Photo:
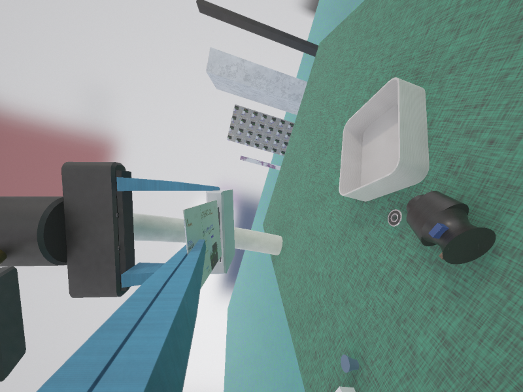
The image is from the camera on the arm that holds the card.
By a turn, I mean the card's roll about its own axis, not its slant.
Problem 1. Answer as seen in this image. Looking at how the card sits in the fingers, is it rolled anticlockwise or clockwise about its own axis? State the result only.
Anticlockwise
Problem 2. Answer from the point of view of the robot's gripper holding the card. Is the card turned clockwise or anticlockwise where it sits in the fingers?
Anticlockwise
